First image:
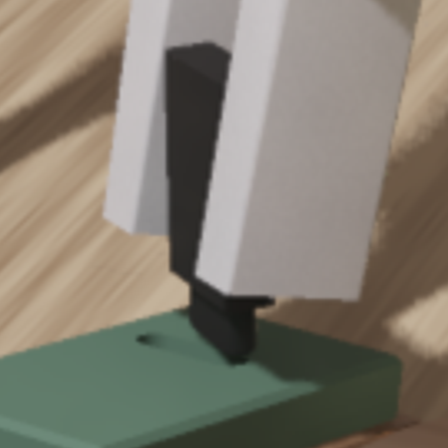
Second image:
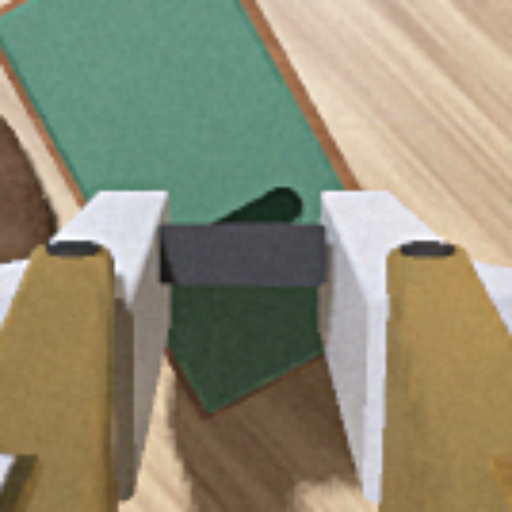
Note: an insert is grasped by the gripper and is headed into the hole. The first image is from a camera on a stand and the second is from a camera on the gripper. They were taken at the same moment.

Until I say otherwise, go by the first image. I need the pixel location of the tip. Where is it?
[222, 337]
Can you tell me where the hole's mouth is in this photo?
[192, 349]
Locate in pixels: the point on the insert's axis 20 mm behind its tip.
[219, 177]
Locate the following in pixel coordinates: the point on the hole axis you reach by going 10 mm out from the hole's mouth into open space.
[200, 268]
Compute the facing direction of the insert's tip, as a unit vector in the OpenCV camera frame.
[0.05, 0.88, 0.48]
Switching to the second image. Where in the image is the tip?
[250, 257]
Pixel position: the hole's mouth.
[250, 226]
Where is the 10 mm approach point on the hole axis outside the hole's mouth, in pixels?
[251, 235]
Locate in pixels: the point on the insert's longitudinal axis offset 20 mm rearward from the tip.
[245, 256]
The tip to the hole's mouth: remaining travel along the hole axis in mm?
1.3 mm
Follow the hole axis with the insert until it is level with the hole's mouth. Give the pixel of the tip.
[250, 256]
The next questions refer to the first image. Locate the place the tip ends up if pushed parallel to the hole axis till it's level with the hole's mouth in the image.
[221, 348]
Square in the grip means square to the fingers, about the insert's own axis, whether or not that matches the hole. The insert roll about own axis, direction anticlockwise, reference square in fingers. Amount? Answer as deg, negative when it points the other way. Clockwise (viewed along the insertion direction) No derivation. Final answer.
-0.2
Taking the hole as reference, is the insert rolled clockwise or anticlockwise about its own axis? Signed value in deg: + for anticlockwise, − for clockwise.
-29.4
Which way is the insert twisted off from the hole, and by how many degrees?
Clockwise, 29.4°
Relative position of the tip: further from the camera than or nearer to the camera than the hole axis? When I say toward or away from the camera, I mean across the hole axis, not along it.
Further
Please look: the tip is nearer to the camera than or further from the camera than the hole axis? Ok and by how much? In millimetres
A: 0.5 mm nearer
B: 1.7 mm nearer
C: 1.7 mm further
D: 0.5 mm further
C
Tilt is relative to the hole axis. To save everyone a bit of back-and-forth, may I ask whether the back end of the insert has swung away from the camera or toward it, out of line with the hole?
Toward
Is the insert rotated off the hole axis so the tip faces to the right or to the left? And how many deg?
6.4° right
